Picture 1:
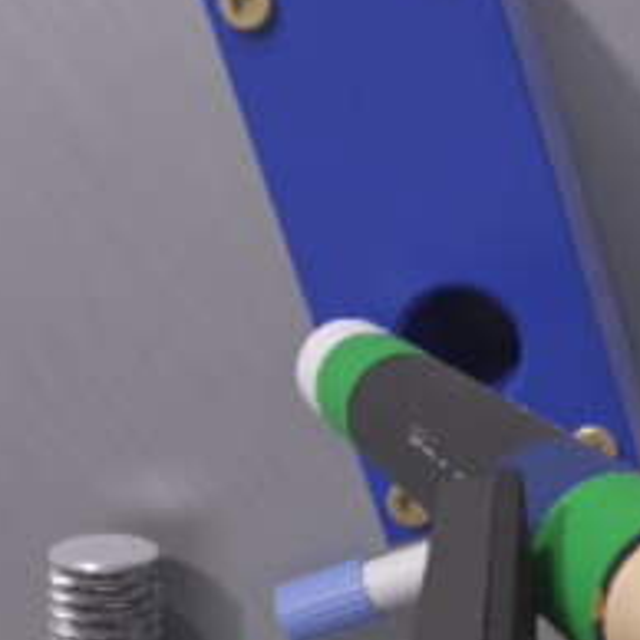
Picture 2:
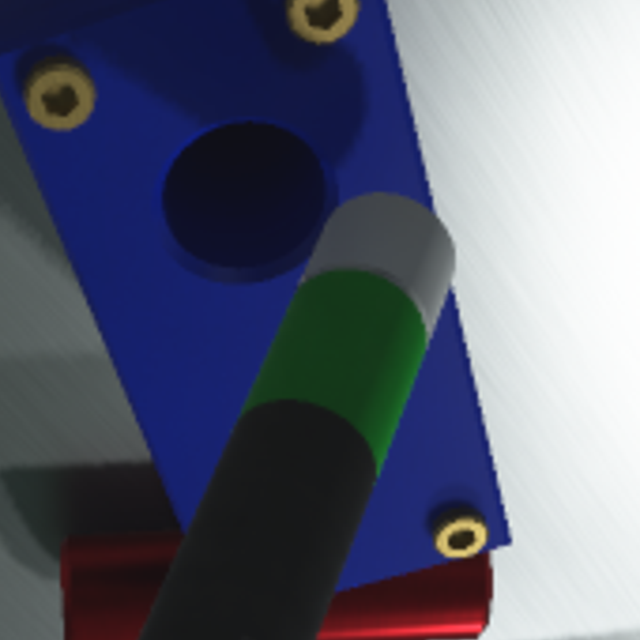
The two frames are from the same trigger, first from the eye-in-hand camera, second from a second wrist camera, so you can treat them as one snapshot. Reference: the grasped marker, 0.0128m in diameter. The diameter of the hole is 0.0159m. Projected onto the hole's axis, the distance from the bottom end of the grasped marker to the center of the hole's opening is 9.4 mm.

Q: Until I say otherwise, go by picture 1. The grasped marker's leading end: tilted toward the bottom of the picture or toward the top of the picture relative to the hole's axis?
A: down
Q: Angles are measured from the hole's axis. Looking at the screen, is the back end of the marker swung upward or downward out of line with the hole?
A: upward
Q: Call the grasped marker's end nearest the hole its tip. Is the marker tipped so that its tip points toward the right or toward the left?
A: Its tip points toward the left.
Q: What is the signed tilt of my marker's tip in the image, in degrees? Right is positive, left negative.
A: -22°
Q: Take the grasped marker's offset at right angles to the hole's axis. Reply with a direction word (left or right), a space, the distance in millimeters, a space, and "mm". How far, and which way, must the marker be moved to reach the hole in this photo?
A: right 12.7 mm
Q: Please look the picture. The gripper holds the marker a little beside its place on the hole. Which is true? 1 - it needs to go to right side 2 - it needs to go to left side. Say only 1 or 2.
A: 1
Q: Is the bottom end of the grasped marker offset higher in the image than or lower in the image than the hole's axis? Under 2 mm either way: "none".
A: none
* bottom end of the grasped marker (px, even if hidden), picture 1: [347, 370]
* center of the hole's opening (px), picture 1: [459, 351]
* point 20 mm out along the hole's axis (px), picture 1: [440, 382]
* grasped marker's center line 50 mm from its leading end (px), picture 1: [454, 446]
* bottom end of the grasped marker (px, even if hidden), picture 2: [390, 247]
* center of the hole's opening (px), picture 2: [244, 203]
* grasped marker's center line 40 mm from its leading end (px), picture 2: [269, 540]
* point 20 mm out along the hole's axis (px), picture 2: [264, 330]
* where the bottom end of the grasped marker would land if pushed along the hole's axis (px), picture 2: [377, 190]
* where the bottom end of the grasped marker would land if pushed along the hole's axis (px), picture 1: [360, 356]
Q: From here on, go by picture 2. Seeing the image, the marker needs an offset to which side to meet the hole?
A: The left
